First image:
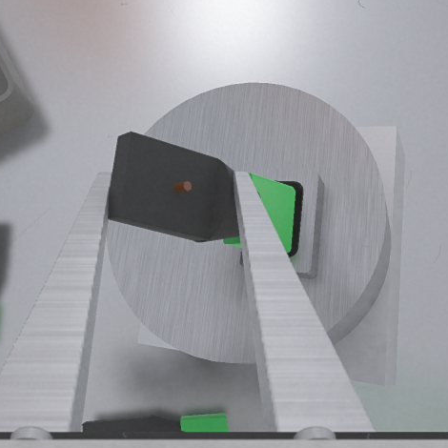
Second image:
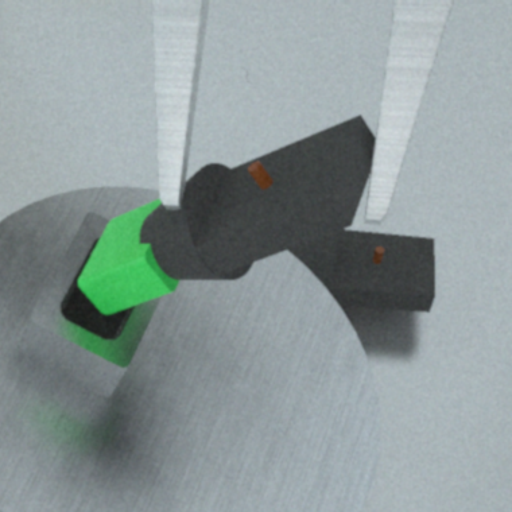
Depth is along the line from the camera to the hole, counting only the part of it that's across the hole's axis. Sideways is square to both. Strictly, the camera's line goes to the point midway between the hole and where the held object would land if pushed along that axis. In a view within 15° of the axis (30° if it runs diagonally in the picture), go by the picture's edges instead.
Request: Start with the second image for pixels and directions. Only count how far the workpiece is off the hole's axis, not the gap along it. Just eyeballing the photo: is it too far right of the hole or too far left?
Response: It's too far left.
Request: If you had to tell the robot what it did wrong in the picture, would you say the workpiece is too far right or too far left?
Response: I'd say it's too far left.
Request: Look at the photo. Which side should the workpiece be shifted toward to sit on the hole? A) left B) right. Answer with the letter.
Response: B
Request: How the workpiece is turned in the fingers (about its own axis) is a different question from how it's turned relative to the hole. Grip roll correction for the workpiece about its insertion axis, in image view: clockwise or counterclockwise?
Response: counterclockwise
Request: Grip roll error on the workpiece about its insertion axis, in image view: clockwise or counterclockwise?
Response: clockwise
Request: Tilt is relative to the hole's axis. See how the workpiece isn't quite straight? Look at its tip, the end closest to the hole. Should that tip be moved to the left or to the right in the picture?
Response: Right
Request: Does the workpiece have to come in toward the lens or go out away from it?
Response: in
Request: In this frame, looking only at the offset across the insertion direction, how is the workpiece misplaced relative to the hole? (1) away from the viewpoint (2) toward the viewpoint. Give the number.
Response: 1
